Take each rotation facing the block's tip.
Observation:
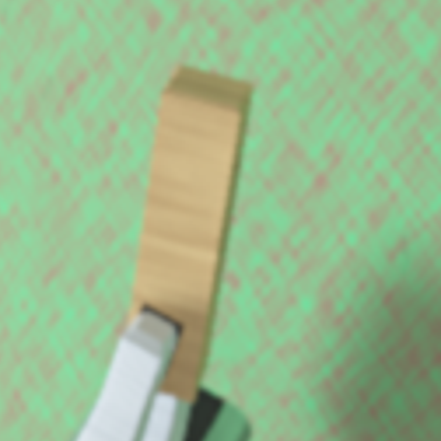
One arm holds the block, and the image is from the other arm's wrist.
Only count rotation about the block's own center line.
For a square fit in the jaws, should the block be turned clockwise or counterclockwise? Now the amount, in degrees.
clockwise, 8 degrees
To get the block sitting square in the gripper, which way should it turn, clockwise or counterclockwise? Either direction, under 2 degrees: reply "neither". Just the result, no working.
clockwise
